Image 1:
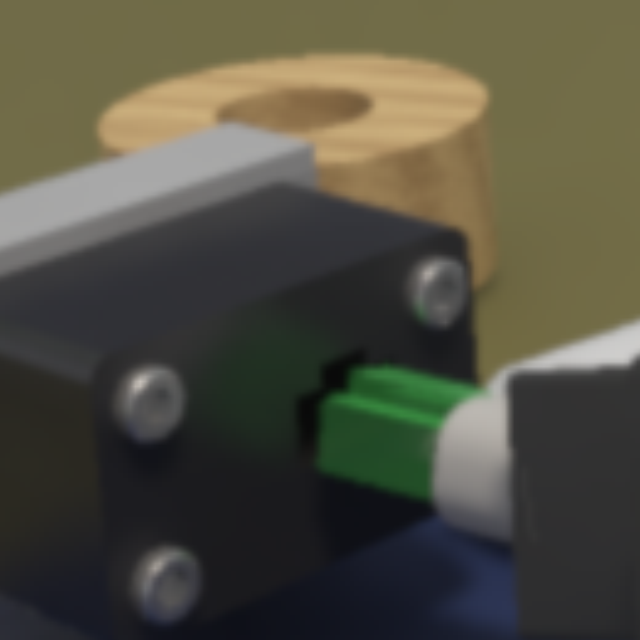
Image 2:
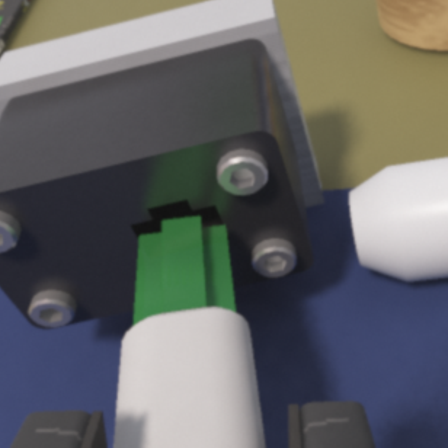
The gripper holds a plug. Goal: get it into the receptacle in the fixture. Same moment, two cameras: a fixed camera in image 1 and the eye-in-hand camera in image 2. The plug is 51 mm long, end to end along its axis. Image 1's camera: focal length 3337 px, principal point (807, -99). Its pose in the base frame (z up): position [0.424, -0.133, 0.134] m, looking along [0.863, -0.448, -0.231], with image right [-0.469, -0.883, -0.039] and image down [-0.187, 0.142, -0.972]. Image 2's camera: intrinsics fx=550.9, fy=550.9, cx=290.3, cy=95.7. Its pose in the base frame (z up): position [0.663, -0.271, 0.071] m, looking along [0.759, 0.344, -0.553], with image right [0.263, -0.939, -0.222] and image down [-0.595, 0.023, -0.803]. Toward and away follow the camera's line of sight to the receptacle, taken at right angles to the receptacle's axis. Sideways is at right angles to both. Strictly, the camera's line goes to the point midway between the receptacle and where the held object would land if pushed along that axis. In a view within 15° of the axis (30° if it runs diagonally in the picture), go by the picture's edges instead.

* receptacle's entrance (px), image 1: (347, 413)
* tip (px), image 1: (362, 427)
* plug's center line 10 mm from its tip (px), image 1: (441, 447)
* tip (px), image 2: (185, 245)
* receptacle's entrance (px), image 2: (181, 232)
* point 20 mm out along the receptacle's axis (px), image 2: (168, 367)
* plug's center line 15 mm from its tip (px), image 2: (187, 341)
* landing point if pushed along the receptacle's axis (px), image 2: (185, 237)
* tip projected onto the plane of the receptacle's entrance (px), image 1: (350, 423)
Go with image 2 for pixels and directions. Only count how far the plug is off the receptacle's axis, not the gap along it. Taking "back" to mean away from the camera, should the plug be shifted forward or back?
forward
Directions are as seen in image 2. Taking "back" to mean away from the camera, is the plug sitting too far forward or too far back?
too far back
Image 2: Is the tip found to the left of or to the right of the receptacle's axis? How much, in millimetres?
1 mm right
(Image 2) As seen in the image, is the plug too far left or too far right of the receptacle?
Too far right
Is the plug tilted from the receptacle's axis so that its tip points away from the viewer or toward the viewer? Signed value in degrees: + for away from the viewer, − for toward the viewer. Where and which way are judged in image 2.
2
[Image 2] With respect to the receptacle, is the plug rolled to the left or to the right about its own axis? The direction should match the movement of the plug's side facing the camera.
right
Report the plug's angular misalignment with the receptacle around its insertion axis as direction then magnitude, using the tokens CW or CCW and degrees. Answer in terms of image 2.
CW 14
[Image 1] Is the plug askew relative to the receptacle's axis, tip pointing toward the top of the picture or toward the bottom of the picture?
down
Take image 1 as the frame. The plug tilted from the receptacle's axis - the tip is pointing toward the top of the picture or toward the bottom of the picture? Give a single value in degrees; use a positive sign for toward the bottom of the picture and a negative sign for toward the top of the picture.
3
